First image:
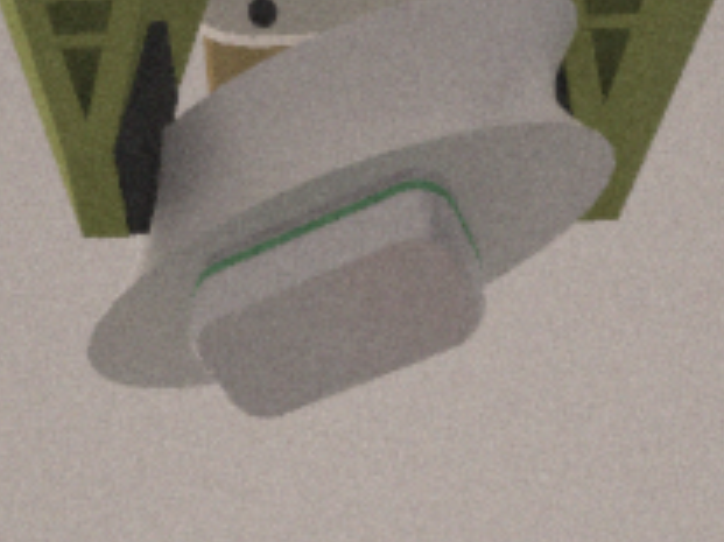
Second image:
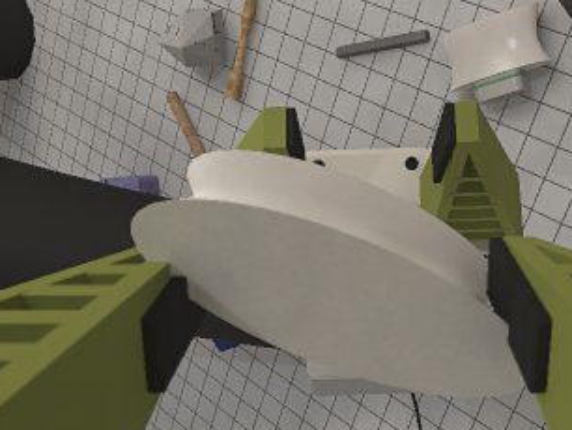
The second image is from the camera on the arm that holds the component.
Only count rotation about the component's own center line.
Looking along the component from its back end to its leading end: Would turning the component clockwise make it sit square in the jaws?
No
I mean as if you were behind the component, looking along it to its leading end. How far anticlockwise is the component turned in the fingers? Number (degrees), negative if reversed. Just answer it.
-23.1
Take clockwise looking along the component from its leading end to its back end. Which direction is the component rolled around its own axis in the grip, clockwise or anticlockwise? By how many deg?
23.1° anticlockwise
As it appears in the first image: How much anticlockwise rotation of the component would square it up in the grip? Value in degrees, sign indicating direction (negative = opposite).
-23.1
